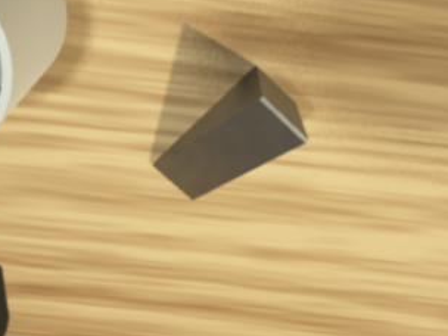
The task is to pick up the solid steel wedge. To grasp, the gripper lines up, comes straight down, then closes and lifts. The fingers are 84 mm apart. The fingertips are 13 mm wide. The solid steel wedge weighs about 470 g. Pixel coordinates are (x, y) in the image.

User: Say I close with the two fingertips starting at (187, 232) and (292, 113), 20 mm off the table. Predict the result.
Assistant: A finger hits the solid steel wedge on the way in.
